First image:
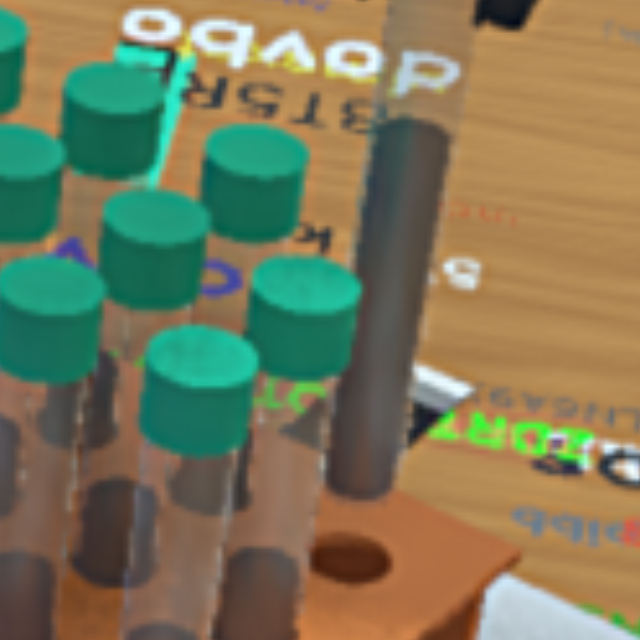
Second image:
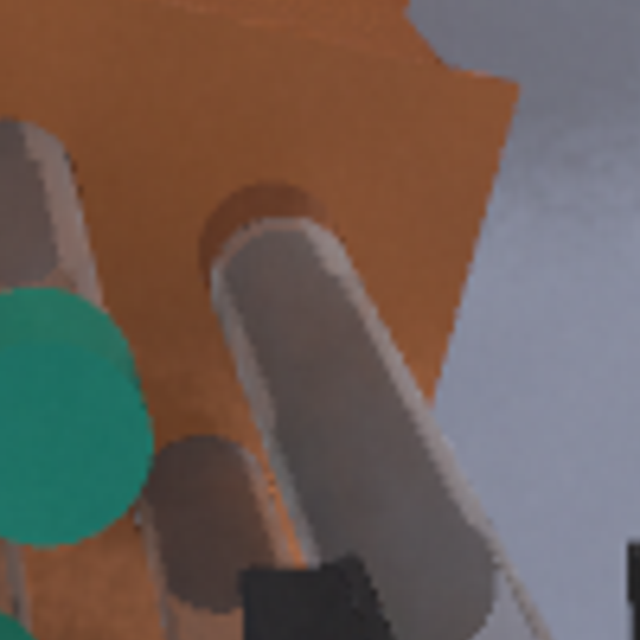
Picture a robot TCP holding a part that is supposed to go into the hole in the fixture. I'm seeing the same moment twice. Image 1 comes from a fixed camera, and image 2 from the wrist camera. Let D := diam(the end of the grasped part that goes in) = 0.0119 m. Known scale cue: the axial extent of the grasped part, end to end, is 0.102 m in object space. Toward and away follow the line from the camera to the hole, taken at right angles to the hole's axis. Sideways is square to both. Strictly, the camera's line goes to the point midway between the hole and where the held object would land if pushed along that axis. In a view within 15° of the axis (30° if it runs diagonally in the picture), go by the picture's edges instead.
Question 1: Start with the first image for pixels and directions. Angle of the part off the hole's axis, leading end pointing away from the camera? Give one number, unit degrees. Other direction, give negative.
0
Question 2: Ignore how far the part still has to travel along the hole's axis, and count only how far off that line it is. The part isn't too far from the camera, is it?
Yes, it is.
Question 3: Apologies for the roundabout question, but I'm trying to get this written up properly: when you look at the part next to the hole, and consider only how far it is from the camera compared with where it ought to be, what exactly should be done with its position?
Move it closer to the camera
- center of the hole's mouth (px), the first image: (347,558)
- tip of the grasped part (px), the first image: (355,486)
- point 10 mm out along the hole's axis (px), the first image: (357,500)
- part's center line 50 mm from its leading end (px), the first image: (405,179)
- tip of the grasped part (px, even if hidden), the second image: (280,281)
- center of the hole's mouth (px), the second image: (270,251)
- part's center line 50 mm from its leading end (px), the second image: (394,538)
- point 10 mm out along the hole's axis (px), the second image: (287,290)
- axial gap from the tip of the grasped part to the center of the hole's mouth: 11.4 mm
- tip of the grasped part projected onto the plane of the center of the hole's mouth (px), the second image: (260,238)
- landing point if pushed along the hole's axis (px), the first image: (345,552)
